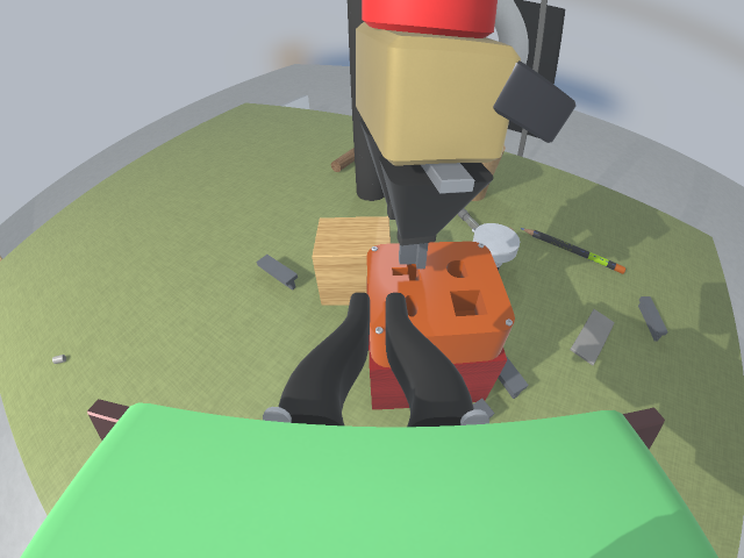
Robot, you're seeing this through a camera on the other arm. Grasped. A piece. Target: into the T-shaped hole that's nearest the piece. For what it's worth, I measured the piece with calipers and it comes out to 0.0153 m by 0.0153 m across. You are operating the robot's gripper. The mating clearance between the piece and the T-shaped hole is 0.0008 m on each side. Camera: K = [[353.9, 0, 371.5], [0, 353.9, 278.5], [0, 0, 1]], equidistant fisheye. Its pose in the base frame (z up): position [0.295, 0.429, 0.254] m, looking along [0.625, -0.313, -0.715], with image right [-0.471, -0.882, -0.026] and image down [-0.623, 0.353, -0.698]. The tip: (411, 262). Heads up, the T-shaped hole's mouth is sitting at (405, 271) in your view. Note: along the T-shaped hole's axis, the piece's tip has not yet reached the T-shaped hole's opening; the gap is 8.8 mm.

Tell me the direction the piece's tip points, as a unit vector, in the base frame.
[-0.06, 0.06, -1.00]
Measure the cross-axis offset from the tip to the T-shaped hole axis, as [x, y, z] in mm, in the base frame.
[2.3, 1.9, 0.0]
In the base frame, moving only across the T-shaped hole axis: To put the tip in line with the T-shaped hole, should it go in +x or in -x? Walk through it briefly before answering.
Move right ≈ -2.9 mm, along [-0.57, -0.82, 0.00]
Move away from the camera ≈ 0.8 mm, along [0.82, -0.57, 0.00]
x: -2.9 × -0.57 + 0.8 × 0.82 = 2.3 mm
Answer: +x
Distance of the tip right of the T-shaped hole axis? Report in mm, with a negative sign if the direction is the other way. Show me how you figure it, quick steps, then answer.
Tip at (411, 262), T-shaped hole at (405, 271)
Gap along the axis ≈ 8.8 mm
Pushed straight in, it lands at (410, 272)
Its miss has a component of 4.5 px right
Scale that way ≈ 1.55 px/mm
Offset = 4.5 / 1.55 = 2.9 mm
Answer: 2.9
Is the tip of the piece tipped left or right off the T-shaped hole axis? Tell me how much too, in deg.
1° left
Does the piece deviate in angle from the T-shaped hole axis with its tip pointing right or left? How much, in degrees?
1° left
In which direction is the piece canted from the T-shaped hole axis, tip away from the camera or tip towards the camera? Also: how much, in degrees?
5° towards
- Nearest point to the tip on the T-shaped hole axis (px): (406, 260)
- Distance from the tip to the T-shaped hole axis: 3.0 mm
